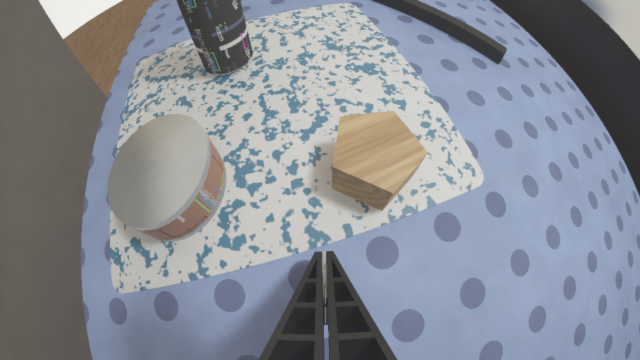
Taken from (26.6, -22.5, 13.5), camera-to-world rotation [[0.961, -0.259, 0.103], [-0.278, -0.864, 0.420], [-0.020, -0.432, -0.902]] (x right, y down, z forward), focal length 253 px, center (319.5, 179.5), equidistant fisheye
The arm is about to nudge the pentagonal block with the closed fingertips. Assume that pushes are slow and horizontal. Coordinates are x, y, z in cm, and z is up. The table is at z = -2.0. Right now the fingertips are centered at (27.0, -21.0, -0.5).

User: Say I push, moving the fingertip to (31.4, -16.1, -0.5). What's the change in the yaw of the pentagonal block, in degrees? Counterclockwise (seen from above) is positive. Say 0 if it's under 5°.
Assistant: 0
